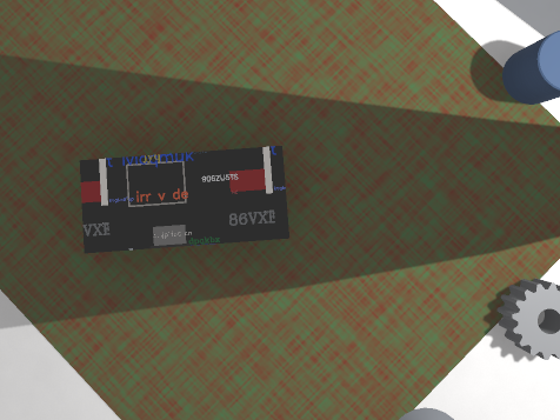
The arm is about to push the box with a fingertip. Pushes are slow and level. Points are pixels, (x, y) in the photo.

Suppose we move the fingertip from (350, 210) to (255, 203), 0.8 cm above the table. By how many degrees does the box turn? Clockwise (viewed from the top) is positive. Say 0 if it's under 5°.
0
